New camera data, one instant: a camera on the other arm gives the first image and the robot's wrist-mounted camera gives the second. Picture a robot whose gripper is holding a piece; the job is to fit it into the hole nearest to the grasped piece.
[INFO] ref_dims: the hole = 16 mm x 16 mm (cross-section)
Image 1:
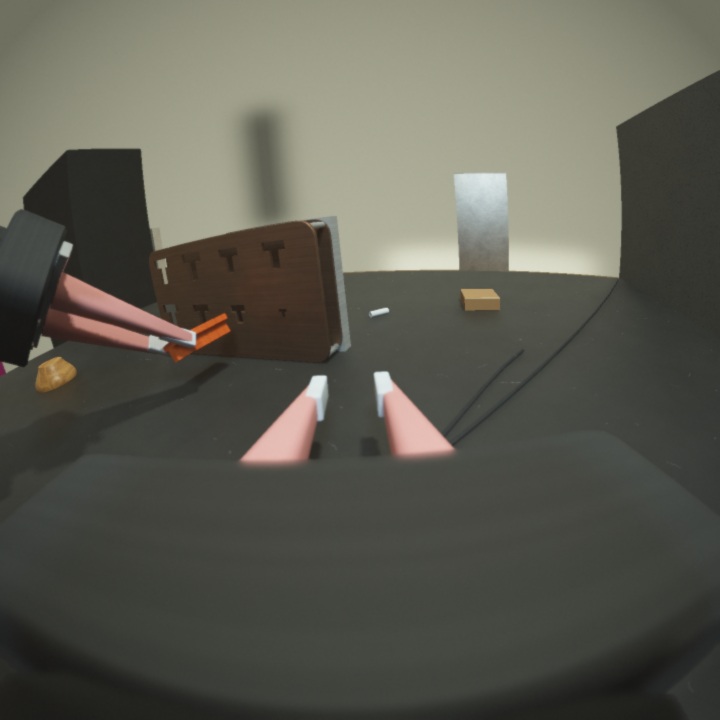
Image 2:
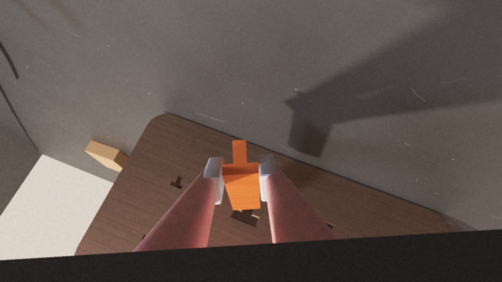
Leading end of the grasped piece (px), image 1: (224, 324)
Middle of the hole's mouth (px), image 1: (238, 314)
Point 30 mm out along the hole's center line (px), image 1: (216, 324)
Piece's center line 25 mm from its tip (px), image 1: (205, 334)
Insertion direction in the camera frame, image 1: [0.35, -0.40, 0.85]
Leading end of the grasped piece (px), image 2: (245, 196)
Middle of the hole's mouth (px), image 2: (248, 209)
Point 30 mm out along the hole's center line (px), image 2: (248, 197)
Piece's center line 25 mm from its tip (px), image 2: (244, 183)
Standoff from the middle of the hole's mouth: 23.4 mm
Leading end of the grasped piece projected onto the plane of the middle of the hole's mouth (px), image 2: (246, 205)
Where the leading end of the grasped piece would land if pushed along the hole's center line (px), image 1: (240, 316)

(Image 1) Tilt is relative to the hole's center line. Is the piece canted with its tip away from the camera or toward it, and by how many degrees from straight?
Tip away from the camera, 2°

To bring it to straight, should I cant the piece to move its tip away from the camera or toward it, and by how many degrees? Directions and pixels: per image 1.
Tip toward the camera, 2°

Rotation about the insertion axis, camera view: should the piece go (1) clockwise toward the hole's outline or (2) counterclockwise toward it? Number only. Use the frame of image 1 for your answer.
1

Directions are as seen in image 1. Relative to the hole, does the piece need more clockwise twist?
Yes.

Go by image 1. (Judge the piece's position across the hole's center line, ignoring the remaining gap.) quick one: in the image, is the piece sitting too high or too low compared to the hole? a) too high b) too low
b

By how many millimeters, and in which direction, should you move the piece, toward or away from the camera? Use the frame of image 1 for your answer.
1.4 mm away from the camera

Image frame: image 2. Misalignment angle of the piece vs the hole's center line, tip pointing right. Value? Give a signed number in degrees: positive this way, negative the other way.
2

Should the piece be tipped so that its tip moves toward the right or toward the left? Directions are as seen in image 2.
Its tip should move toward the left.
